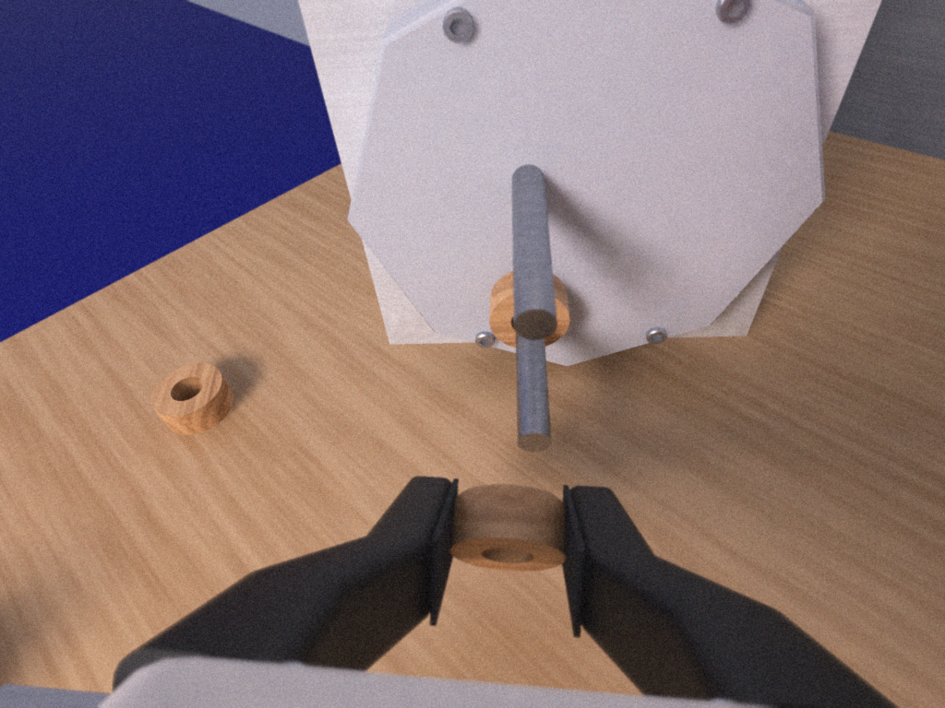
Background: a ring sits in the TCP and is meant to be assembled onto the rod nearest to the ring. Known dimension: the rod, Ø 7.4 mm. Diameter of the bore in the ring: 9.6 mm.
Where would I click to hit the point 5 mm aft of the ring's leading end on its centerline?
[508, 530]
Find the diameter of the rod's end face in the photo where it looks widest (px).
34 px
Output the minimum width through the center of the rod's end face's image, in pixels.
19 px
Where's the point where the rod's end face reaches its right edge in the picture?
[551, 442]
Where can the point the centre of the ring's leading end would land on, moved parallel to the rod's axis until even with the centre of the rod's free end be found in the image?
[509, 432]
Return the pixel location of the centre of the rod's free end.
[534, 442]
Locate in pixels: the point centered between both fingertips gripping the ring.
[509, 514]
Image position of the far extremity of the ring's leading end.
[511, 522]
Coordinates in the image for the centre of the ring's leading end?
[509, 504]
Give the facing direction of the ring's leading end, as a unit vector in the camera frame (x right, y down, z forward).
[0.08, -0.82, 0.57]
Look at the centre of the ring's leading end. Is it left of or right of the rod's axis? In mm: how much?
left, 5.3 mm
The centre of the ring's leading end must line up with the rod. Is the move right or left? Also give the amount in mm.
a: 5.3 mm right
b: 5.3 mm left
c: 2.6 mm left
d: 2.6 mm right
a
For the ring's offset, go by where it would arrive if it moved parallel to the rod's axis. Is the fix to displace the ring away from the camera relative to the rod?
Yes
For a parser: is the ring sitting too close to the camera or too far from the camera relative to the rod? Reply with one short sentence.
It is too close to the camera.
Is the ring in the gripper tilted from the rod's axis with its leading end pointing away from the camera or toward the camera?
toward
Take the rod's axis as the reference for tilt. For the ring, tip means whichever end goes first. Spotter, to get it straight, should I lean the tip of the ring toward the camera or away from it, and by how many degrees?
Away from the camera, 7°
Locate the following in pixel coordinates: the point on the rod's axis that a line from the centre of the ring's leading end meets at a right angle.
[537, 514]
